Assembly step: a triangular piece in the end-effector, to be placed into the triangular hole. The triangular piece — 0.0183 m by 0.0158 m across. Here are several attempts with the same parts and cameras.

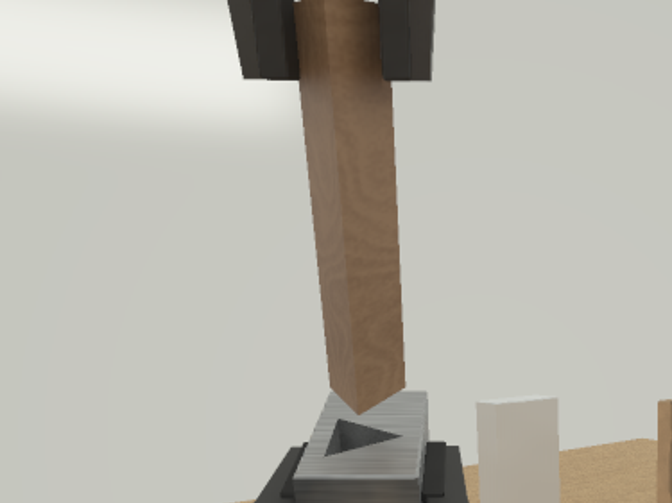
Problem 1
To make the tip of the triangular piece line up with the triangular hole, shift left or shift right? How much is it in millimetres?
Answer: Left, 3 mm
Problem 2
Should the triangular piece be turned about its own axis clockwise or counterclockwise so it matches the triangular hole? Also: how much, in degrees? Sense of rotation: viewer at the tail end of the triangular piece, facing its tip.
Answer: Clockwise, 30°
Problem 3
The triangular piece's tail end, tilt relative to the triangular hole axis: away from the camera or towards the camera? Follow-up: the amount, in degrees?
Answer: 0°
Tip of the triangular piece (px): (364, 396)

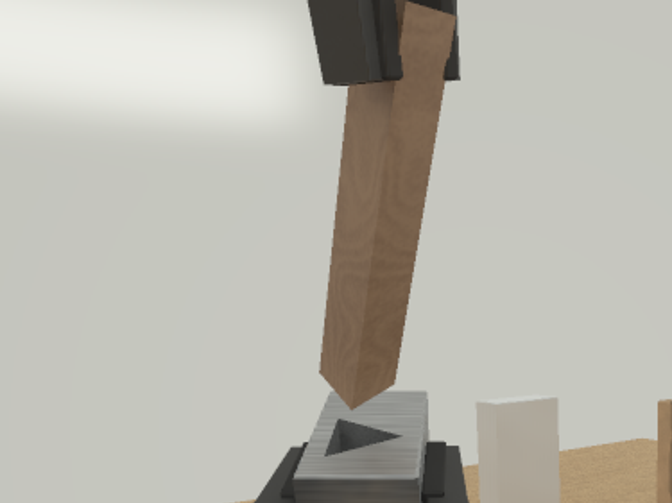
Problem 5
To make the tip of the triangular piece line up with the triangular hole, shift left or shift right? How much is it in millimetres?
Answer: Left, 1 mm
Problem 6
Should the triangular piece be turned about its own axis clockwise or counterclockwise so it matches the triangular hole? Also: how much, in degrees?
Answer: Clockwise, 33°
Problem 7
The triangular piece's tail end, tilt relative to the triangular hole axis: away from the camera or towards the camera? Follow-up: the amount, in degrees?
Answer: Towards, 5°
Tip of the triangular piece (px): (355, 388)

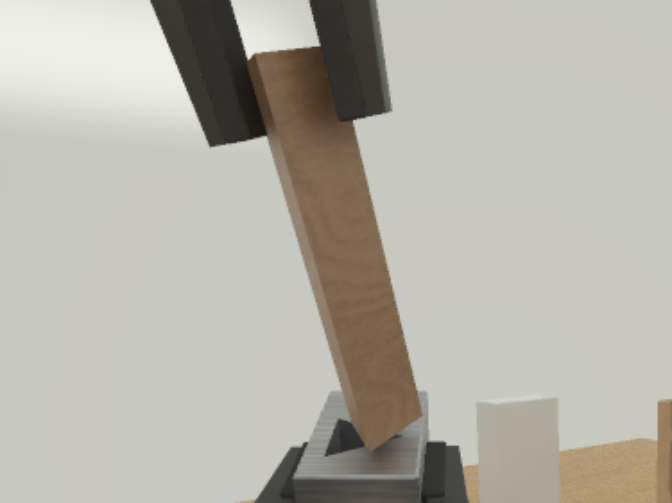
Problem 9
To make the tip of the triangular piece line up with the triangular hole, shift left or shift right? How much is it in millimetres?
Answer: Left, 6 mm
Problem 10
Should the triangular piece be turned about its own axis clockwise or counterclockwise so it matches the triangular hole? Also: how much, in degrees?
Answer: Clockwise, 21°
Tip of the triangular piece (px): (381, 429)
